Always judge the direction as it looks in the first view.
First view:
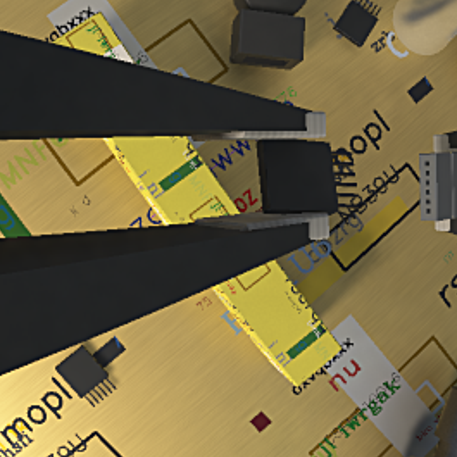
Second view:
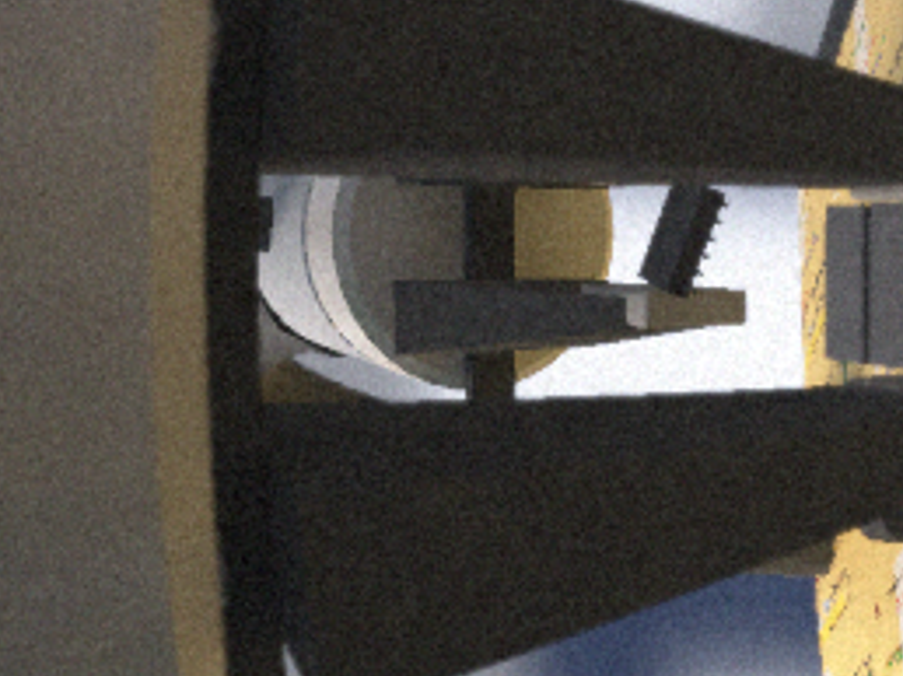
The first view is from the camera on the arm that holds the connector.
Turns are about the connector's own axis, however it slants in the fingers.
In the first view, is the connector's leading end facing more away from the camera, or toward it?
Away

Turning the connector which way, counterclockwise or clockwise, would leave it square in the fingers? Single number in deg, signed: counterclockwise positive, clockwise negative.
-19
